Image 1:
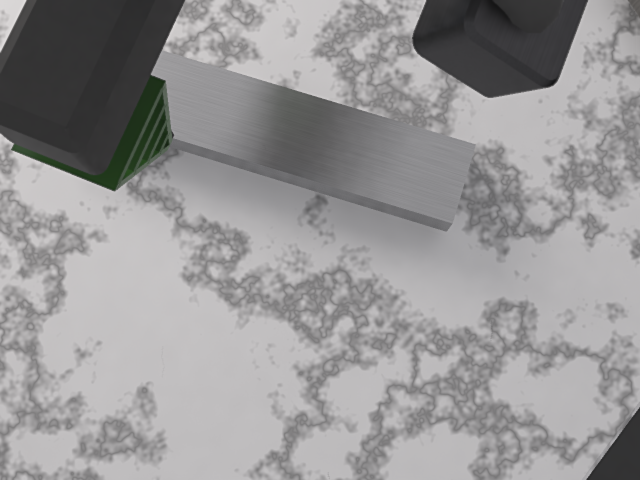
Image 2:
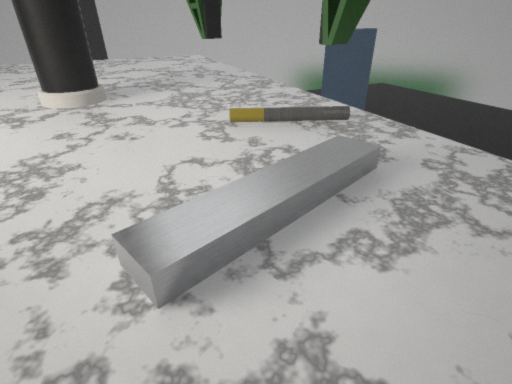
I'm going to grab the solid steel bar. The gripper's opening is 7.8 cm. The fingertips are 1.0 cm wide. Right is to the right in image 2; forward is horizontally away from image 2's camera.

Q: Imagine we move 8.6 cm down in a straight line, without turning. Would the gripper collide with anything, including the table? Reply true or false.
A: false
